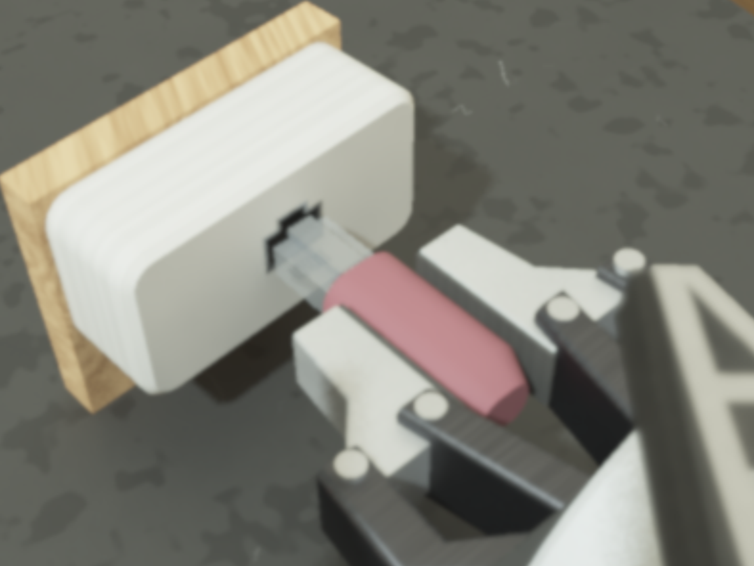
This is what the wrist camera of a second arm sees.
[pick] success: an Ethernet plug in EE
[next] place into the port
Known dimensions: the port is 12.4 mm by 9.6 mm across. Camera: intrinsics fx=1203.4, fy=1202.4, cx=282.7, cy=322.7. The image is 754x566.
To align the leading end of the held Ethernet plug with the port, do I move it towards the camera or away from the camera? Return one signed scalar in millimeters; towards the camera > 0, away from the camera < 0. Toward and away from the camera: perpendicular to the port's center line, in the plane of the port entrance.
0.7
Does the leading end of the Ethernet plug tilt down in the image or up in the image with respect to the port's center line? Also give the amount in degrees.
2° up
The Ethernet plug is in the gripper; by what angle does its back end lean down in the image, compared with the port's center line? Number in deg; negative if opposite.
2
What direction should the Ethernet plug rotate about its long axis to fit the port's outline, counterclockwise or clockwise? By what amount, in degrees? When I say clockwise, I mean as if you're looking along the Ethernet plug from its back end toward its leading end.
0°
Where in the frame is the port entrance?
[293, 237]
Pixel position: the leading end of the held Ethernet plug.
[300, 244]
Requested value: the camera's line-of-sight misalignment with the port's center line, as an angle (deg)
56
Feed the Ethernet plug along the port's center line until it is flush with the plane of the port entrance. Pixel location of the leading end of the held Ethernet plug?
[294, 240]
